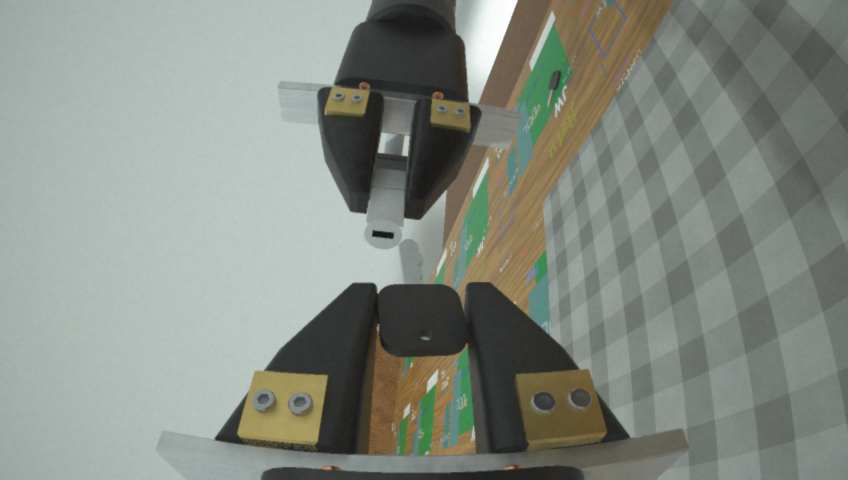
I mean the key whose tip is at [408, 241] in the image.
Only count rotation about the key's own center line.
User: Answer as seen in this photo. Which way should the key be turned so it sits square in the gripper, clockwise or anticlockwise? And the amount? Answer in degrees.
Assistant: Anticlockwise, 7°
